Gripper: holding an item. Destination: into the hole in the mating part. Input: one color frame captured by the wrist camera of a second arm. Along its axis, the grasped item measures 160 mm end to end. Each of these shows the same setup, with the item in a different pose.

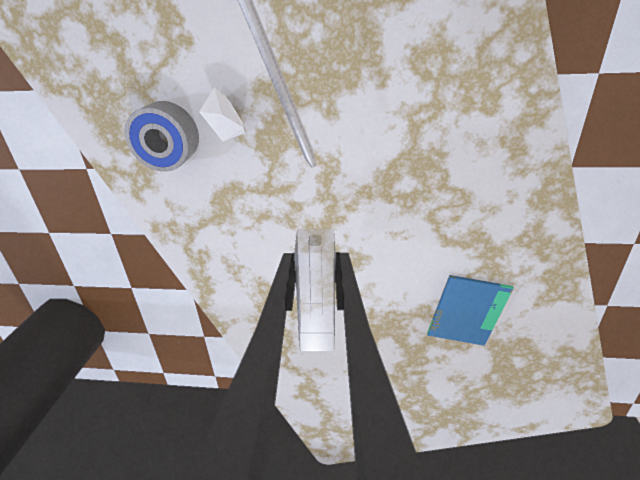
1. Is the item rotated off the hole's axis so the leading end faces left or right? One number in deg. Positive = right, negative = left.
20
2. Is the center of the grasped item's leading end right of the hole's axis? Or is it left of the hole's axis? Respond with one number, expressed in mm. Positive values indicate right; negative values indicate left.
0
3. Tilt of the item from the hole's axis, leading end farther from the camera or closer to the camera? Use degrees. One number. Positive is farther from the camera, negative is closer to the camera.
6
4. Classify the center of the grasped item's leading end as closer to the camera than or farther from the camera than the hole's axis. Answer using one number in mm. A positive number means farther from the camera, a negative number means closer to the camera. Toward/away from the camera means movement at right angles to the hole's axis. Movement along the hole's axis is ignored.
0
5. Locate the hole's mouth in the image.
(315, 240)
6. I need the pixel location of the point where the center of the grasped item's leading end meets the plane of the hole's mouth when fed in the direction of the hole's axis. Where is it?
(314, 240)
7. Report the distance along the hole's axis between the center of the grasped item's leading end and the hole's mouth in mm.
29 mm

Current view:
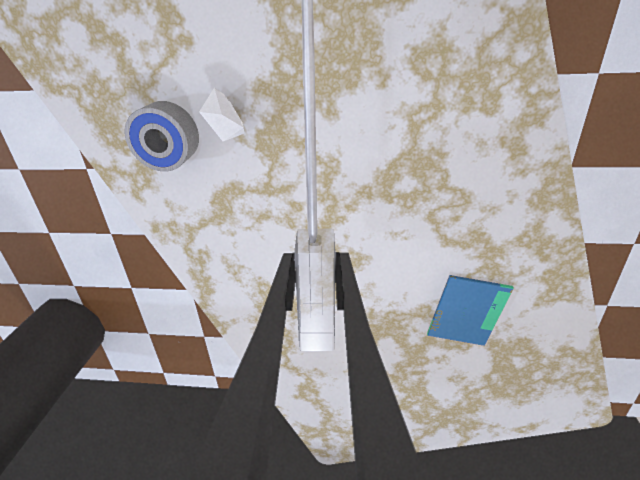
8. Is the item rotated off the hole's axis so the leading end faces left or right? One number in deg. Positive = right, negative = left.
0
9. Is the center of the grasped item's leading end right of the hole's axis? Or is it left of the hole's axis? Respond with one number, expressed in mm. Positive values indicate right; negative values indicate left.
-1
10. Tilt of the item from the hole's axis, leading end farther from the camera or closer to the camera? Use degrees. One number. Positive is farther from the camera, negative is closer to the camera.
1
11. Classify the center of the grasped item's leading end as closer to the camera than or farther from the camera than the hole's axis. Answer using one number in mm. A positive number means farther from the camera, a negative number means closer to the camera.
-2
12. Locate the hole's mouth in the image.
(315, 240)
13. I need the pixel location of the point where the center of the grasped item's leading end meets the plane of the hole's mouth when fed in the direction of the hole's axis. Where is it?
(312, 242)
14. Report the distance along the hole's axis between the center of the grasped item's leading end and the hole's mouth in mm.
1 mm
